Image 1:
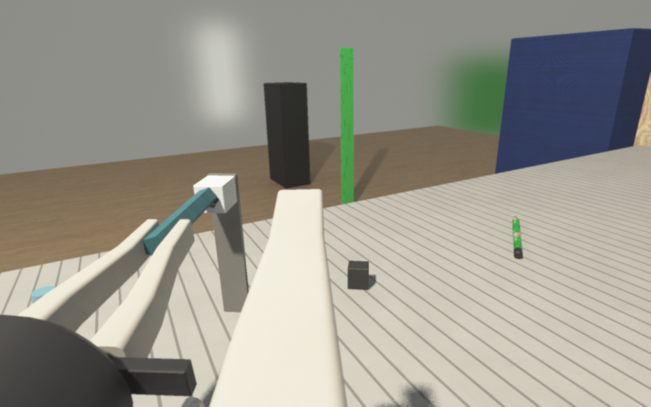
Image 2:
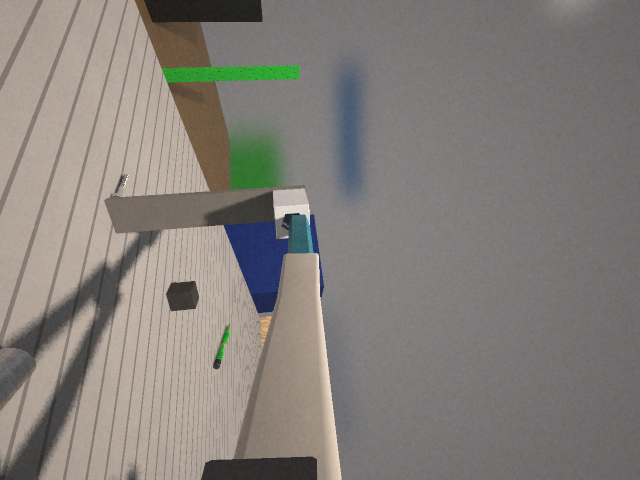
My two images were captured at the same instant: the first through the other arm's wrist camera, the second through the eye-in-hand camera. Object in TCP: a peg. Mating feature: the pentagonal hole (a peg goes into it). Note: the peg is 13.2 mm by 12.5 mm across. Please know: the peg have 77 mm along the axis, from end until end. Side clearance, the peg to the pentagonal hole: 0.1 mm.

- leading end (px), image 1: (207, 195)
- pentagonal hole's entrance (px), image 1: (209, 199)
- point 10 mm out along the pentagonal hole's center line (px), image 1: (204, 204)
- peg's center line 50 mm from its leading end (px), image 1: (176, 225)
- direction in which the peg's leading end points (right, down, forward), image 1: [0.10, -0.38, 0.92]
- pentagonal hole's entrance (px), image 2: (292, 222)
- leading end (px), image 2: (299, 223)
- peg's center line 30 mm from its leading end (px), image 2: (300, 248)
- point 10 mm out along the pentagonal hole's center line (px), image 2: (293, 229)
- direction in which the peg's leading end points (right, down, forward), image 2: [-0.08, -0.47, 0.88]
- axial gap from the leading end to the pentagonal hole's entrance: 2 mm
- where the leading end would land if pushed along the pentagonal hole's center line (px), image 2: (298, 221)
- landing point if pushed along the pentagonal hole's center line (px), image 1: (208, 194)
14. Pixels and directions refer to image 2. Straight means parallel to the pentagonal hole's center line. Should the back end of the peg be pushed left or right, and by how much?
Right, 3°
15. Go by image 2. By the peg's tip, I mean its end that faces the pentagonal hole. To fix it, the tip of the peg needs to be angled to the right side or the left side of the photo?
It needs to be angled to the left side.
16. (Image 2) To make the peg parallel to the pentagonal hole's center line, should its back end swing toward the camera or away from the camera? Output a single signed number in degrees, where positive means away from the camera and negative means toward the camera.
1
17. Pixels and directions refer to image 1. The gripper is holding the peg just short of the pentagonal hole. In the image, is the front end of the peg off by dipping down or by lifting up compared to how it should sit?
up
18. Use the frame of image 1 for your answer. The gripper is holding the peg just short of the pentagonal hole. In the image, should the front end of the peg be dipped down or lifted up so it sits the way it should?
down
